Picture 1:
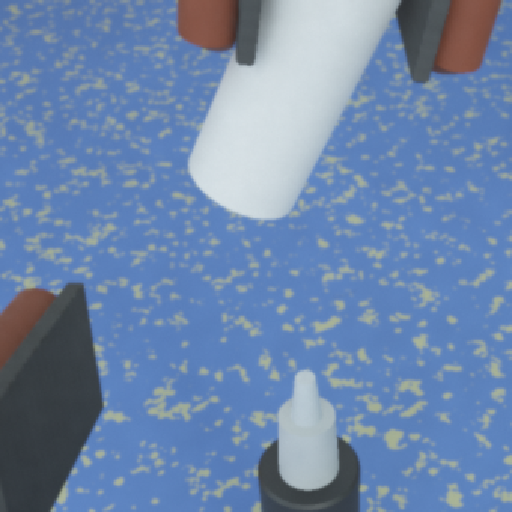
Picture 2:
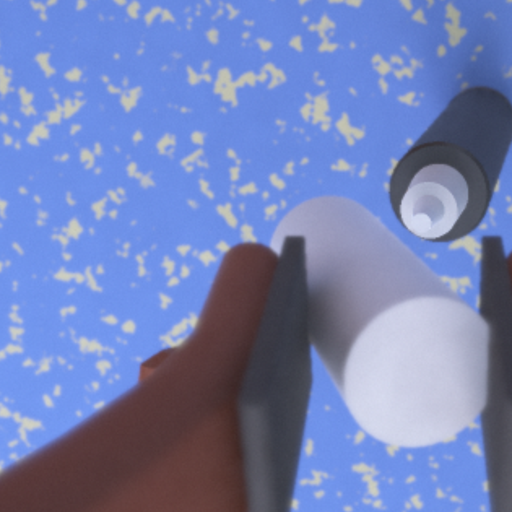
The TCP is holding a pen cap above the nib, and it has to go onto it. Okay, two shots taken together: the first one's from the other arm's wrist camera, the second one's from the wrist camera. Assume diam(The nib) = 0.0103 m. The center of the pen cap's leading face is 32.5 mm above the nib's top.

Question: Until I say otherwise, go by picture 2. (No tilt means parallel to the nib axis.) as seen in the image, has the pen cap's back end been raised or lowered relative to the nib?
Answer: it's been lowered.

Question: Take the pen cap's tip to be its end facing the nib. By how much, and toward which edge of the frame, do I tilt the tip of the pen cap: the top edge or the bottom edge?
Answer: 2° toward the bottom edge

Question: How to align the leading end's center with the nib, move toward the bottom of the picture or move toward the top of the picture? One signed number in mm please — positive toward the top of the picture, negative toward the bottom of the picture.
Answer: -4.0

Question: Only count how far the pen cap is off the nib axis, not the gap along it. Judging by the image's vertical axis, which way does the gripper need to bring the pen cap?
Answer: Down

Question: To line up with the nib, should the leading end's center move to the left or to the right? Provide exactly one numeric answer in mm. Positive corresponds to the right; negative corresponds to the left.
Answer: +7.0

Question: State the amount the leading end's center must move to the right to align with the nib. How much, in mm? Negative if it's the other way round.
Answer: +7.0

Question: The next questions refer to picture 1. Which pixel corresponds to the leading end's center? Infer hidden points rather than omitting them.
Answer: (241, 184)

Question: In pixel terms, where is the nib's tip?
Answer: (305, 377)

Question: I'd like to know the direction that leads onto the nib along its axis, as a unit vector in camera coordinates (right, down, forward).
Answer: [-0.01, 0.72, 0.69]

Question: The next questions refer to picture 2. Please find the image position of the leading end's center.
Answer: (327, 253)

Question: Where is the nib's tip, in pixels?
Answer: (421, 223)

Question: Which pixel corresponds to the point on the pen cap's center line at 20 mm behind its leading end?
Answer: (370, 307)

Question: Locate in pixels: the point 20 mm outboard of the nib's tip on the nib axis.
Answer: (400, 258)

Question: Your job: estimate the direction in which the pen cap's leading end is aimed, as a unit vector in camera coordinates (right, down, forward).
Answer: [-0.30, -0.35, 0.89]

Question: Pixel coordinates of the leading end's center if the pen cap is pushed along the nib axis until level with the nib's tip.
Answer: (375, 196)

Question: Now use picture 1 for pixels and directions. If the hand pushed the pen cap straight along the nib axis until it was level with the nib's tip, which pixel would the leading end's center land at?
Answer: (258, 363)
